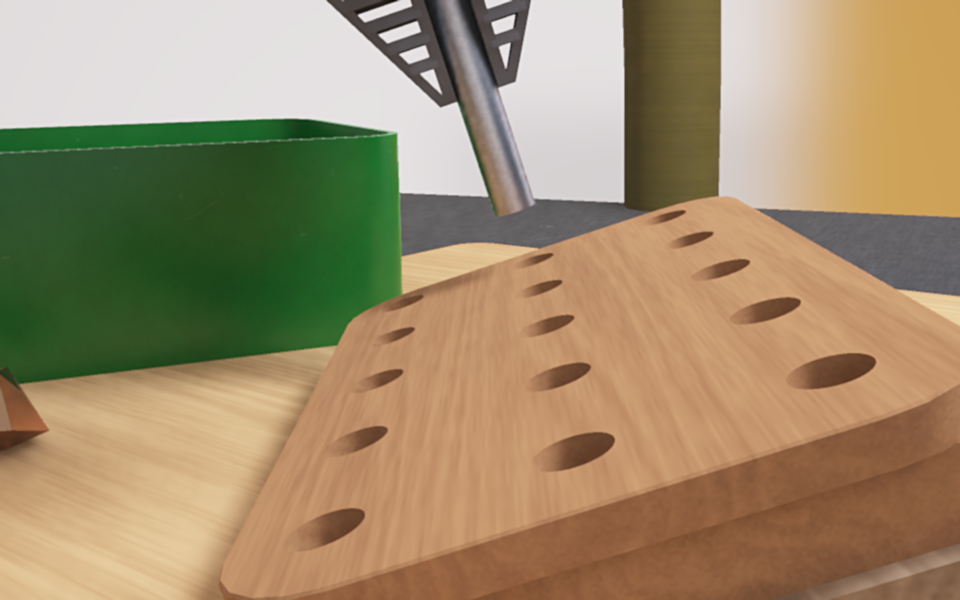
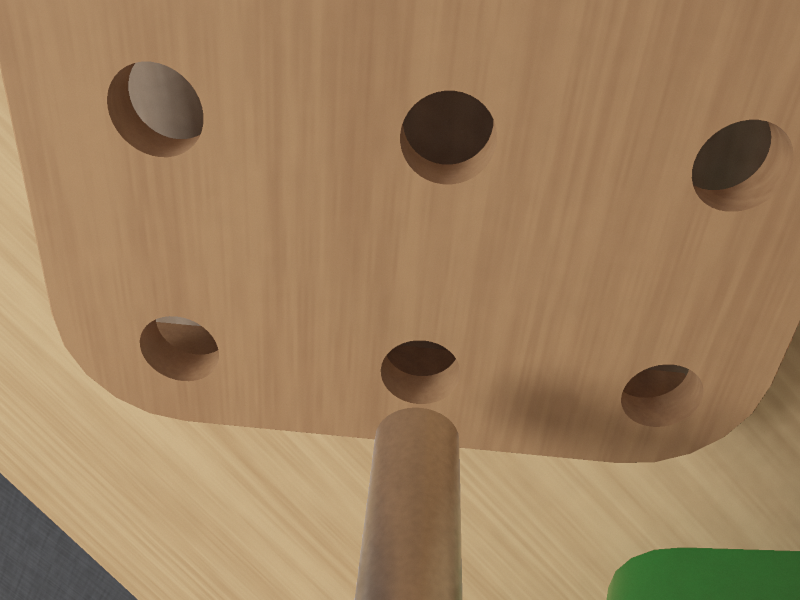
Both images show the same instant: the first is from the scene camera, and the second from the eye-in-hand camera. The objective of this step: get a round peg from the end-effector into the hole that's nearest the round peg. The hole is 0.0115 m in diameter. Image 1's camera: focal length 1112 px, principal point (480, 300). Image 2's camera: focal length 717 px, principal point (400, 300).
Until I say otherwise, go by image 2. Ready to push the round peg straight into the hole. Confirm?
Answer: Yes. It's lined up and straight, so push it straight in.
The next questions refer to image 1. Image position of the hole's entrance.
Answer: (532, 261)
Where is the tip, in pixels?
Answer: (514, 209)
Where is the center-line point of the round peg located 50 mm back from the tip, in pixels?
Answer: (451, 15)
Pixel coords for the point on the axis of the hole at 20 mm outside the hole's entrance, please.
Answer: (507, 186)
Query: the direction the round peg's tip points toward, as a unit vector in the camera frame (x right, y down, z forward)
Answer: [0.32, 0.93, 0.20]
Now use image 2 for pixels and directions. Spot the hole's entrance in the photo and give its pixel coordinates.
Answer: (420, 373)
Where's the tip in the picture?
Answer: (417, 440)
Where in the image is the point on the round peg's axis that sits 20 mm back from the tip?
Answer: (410, 572)
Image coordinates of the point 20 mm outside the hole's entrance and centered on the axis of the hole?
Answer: (415, 474)
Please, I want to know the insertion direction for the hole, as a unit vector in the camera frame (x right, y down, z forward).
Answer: [0.05, -0.52, 0.85]
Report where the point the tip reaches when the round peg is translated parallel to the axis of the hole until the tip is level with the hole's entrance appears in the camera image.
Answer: (420, 373)
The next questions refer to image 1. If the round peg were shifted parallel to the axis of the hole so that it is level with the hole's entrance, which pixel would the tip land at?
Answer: (532, 261)
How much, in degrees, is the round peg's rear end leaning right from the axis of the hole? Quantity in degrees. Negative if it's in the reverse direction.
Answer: 0
